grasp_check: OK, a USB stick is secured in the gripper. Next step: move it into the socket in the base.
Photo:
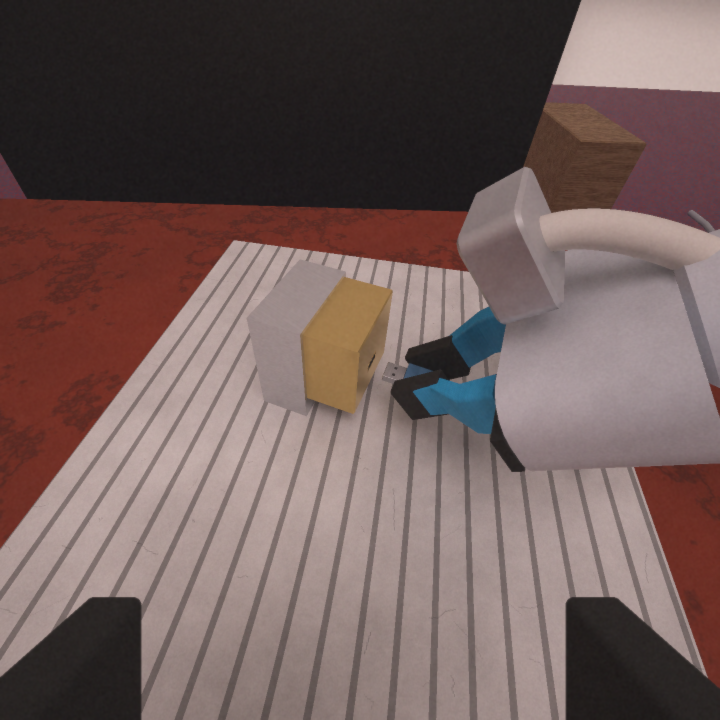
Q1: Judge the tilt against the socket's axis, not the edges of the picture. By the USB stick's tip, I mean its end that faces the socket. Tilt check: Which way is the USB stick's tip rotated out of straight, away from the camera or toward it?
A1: The tip is rotated 5° toward the camera.
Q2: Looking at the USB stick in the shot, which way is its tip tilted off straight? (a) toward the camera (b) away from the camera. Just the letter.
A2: a
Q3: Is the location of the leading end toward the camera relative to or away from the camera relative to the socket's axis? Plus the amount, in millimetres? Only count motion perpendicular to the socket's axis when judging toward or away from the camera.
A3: Unclear from this view: probably between 15.0 mm toward and 0.0 mm. A closer look or another angle would help.
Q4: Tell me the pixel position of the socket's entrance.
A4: (371, 361)
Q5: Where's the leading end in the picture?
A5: (384, 370)
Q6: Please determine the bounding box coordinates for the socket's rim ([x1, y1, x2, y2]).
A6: [367, 351, 375, 370]
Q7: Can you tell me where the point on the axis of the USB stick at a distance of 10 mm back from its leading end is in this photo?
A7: (400, 376)
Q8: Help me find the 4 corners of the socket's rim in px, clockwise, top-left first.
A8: (375, 351), (374, 357), (367, 370), (368, 365)
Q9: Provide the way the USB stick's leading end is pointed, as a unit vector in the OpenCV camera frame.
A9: [-0.94, -0.32, 0.14]
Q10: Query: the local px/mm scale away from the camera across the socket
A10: 0.3
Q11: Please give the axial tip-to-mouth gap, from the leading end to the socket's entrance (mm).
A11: 9.8
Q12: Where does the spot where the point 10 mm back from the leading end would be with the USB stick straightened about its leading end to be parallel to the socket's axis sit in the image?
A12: (400, 375)
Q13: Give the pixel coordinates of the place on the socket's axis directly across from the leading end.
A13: (387, 366)
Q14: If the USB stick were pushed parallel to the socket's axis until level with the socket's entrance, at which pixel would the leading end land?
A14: (369, 365)
